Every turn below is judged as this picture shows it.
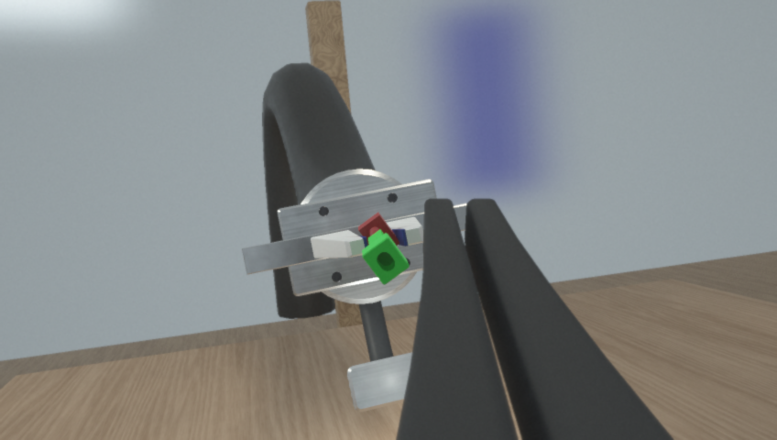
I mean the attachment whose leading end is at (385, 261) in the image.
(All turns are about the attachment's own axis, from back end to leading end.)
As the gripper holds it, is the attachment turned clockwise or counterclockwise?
counterclockwise

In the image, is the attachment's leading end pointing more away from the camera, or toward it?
toward
